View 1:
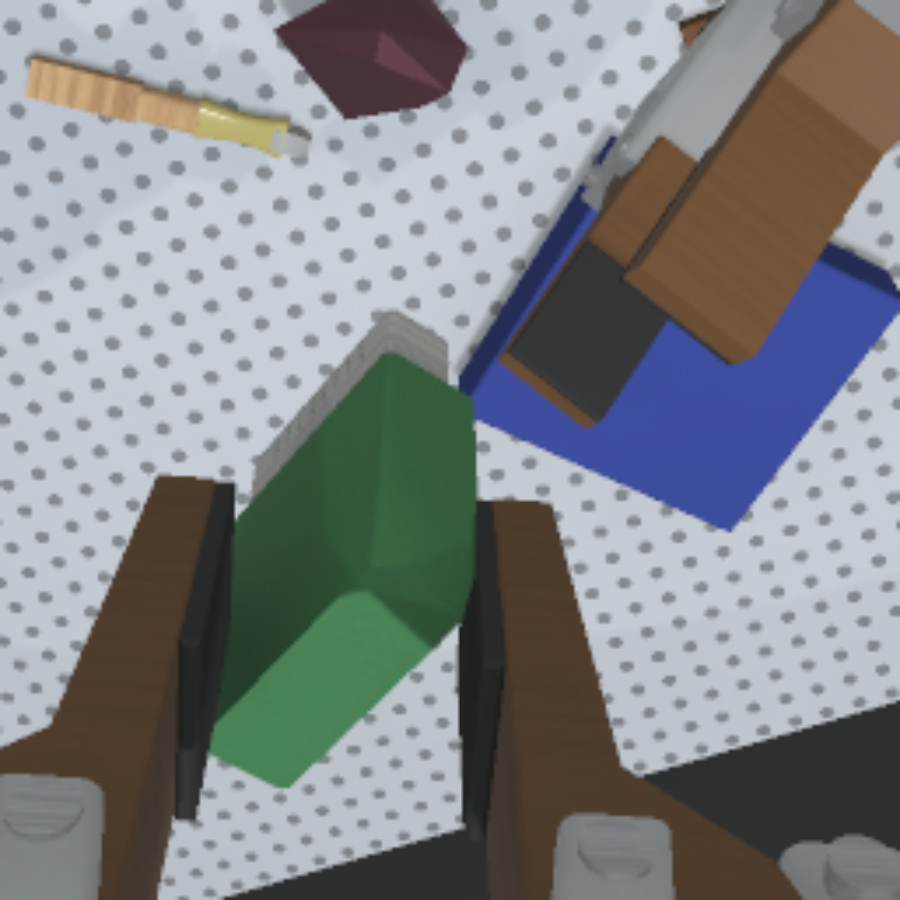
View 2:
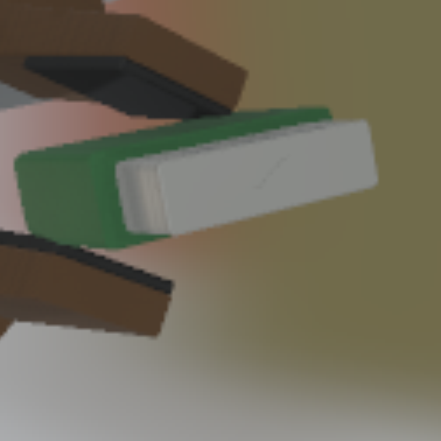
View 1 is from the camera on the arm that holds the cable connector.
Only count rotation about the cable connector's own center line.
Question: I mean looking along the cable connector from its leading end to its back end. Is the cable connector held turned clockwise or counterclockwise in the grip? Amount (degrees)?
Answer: 32° counterclockwise
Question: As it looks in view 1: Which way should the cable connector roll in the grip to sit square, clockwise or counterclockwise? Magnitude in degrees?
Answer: 32° counterclockwise
